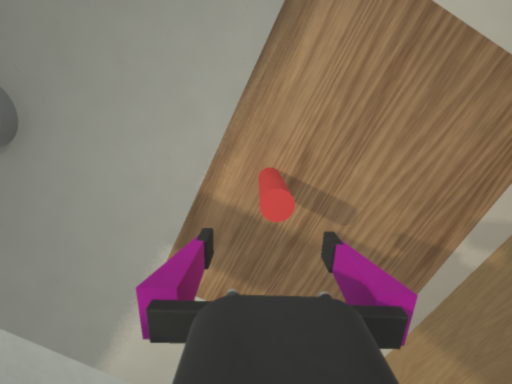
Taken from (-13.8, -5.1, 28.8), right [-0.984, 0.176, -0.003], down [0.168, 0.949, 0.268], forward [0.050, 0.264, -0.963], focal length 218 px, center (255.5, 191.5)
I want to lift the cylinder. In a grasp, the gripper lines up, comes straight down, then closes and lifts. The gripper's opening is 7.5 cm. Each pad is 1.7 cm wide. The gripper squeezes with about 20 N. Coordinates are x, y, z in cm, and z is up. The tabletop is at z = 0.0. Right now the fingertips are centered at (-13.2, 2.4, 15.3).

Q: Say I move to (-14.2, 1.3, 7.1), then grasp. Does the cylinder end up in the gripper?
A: Yes

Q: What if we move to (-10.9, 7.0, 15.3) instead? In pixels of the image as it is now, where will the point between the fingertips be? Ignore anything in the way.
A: (247, 302)

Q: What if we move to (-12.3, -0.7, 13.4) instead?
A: (248, 195)
